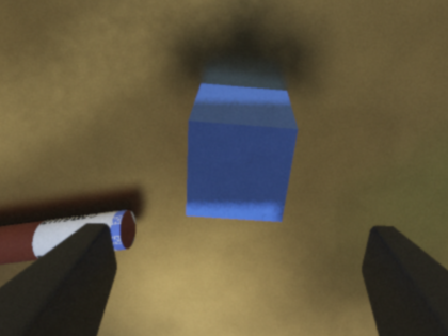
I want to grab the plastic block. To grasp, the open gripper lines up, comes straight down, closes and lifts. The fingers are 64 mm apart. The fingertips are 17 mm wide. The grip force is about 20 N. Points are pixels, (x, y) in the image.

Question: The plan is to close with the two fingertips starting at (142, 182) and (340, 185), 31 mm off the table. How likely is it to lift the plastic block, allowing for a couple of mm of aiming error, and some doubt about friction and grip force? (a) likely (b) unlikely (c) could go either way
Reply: c
